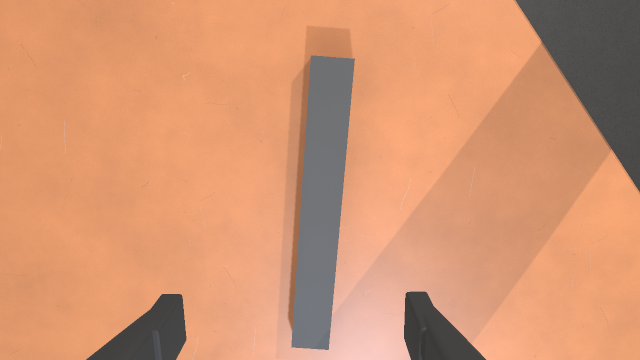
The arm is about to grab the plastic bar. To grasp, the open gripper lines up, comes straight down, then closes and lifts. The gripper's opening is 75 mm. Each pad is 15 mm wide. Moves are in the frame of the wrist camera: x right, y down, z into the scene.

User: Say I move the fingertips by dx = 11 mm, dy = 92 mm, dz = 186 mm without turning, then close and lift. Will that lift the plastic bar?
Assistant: No.
